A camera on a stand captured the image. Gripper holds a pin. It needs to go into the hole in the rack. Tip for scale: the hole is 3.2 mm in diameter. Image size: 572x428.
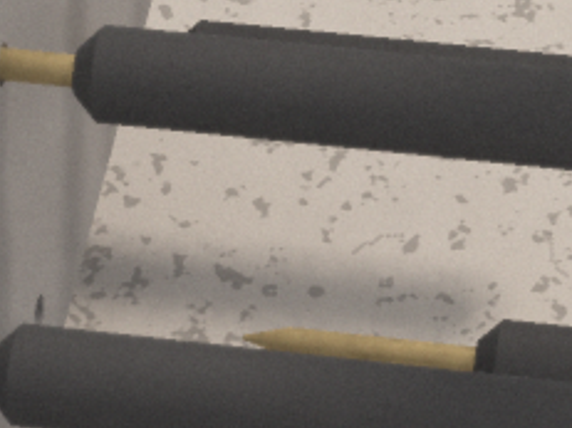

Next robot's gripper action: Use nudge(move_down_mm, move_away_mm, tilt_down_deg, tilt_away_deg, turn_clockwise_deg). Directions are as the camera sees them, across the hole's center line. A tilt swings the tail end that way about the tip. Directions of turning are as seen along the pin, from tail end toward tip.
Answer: nudge(0.0, 0.1, 0, 0, 0)
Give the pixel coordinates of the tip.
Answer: (242, 337)
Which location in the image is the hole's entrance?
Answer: (38, 315)
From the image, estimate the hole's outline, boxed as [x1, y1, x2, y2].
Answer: [34, 294, 43, 335]
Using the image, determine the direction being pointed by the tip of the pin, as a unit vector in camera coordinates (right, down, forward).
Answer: [-0.98, -0.12, 0.15]
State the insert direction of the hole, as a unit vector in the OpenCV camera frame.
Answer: [-0.98, -0.12, 0.15]
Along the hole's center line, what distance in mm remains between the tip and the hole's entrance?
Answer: 16.2 mm
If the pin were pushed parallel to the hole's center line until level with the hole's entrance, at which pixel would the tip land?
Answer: (38, 315)
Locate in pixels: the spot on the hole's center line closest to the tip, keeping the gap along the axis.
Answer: (242, 337)
